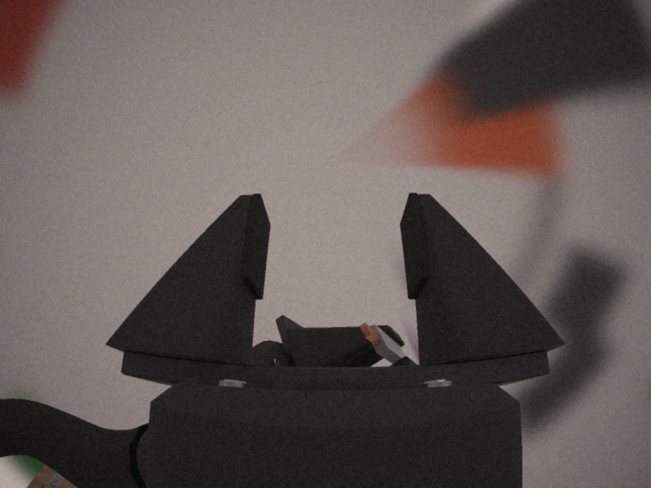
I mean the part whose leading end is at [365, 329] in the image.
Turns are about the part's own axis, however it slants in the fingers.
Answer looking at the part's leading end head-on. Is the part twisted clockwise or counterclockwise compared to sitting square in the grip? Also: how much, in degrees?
0°
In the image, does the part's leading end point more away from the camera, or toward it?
toward
